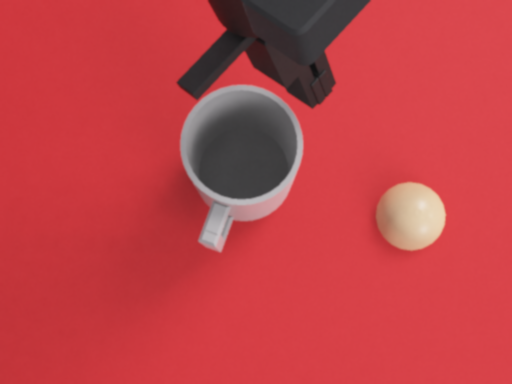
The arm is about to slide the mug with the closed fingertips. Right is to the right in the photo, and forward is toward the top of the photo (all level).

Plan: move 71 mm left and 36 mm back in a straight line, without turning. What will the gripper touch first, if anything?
Nothing
